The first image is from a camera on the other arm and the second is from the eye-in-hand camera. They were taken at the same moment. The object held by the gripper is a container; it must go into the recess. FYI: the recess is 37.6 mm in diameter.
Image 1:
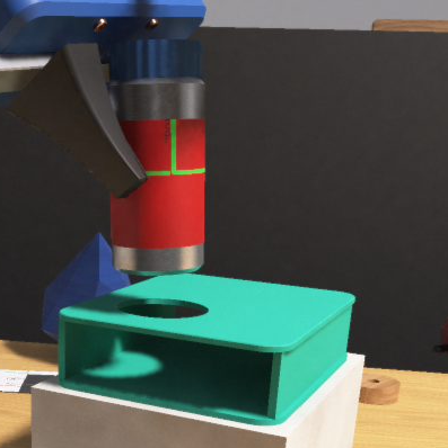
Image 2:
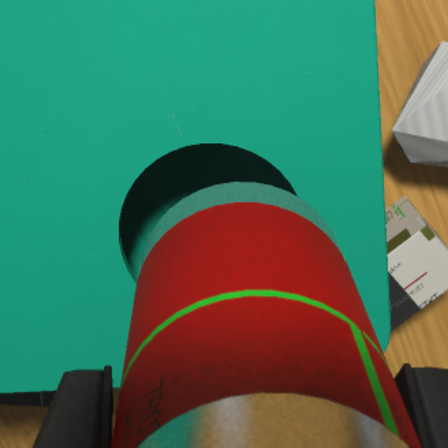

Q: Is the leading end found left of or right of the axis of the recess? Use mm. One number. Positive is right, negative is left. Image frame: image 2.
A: 5
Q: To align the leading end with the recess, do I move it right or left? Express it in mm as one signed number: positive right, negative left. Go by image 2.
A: -5
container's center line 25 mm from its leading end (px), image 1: (157, 203)
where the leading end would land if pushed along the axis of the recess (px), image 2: (238, 234)
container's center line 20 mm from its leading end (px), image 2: (248, 340)
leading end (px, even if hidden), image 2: (240, 272)
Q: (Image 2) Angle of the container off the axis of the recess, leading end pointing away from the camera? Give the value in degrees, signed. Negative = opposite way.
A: -3
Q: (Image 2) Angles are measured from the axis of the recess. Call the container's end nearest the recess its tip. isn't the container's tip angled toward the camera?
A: yes
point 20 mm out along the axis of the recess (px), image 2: (211, 281)
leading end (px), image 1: (158, 268)
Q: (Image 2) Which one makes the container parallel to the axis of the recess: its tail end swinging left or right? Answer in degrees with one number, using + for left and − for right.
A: 1
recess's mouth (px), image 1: (162, 307)
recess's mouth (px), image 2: (211, 234)
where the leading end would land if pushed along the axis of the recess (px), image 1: (156, 310)
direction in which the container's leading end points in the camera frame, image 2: [0.02, -0.19, 0.98]
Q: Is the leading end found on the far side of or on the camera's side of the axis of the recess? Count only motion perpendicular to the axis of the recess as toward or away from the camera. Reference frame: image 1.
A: camera's side
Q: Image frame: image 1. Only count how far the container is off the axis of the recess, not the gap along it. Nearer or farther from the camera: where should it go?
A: farther
